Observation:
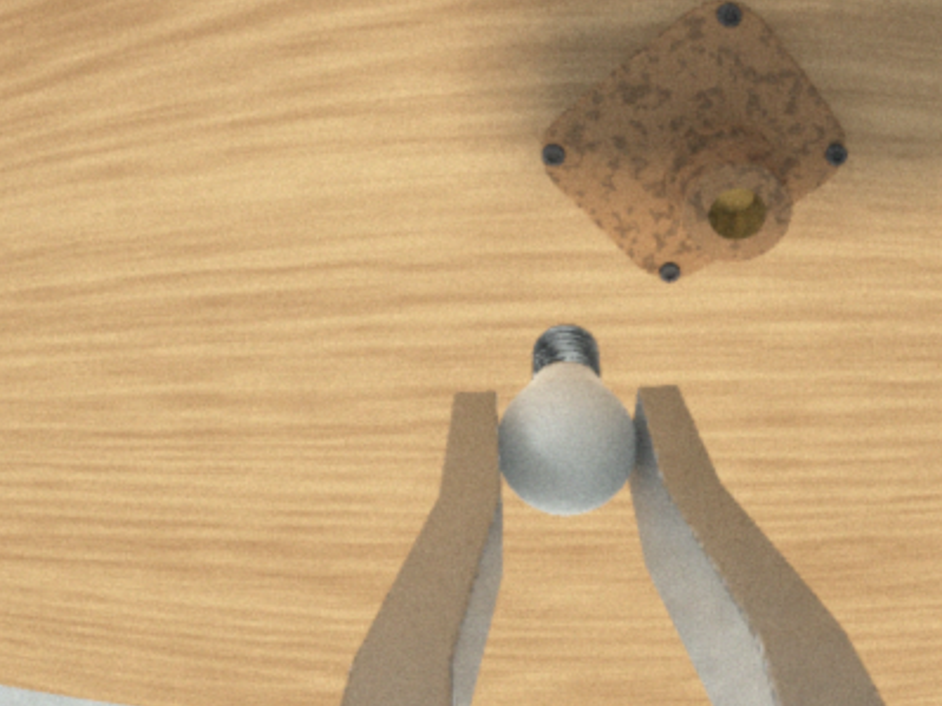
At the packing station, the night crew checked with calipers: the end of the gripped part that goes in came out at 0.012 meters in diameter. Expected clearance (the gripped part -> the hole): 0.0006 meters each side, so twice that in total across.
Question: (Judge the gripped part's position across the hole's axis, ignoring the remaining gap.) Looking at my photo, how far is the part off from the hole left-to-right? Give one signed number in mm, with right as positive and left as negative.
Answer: -38.3 mm
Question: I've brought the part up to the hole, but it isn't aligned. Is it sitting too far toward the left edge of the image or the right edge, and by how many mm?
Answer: The left edge, 38.3 mm
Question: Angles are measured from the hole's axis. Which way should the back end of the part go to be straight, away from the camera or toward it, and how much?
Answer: Away from the camera, 3.4 degrees.
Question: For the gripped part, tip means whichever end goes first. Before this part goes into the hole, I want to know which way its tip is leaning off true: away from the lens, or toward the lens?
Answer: Away from the lens
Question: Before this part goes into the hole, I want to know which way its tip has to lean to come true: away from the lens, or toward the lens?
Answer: Toward the lens
